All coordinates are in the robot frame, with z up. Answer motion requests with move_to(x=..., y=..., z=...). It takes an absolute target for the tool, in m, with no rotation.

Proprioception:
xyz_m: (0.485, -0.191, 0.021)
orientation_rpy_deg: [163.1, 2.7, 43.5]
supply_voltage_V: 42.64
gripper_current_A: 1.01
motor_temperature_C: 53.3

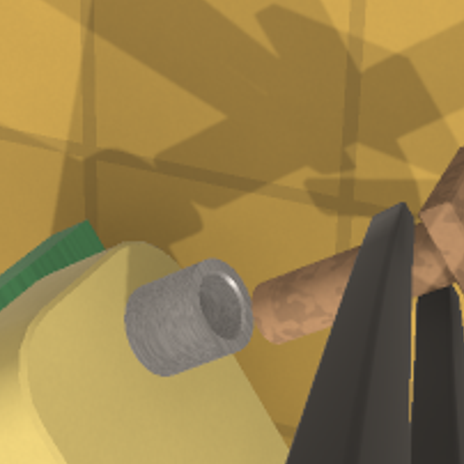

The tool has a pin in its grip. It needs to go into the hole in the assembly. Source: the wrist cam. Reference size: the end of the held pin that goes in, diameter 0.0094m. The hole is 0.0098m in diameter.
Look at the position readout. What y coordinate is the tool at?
-0.191
